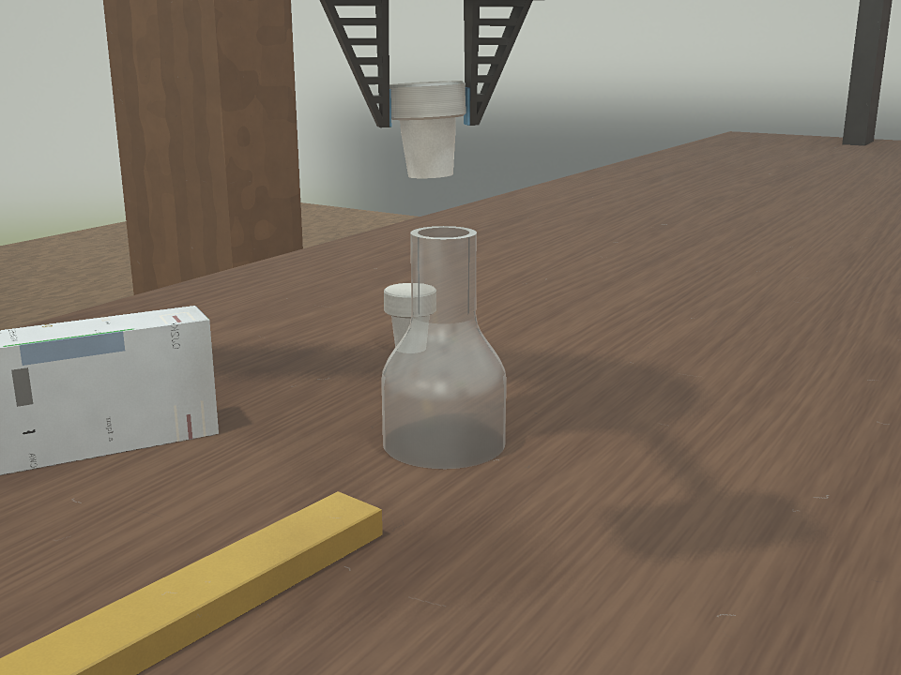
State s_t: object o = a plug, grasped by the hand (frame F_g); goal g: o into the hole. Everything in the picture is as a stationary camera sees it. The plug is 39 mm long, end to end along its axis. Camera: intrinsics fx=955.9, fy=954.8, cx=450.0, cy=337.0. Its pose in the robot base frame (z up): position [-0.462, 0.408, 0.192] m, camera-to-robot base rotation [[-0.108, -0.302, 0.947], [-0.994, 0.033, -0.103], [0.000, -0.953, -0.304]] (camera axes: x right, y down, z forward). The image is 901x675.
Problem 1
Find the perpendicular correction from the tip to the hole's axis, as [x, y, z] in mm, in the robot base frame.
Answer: [12.7, -6.8, 0.0]
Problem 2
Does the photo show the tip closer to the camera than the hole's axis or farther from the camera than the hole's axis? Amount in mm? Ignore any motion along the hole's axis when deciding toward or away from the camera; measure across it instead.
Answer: Can't tell exactly from this view: probably between 22.0 mm closer and 12.0 mm closer. I'd look again from closer, or from another side.
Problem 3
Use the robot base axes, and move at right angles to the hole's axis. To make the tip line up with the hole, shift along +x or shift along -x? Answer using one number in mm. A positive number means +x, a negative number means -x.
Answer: 12.7
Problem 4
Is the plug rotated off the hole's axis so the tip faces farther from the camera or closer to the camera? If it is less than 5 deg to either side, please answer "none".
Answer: none
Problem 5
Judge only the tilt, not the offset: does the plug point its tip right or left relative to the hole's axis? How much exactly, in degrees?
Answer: 3 deg right
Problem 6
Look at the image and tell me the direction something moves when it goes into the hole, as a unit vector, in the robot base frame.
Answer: [0.00, 0.00, -1.00]
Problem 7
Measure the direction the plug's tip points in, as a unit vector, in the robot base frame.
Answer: [-0.03, -0.05, -1.00]
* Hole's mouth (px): (443, 232)
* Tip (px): (430, 175)
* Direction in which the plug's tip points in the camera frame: [0.05, 0.96, 0.28]
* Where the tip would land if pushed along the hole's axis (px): (431, 238)
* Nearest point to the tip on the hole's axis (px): (443, 171)
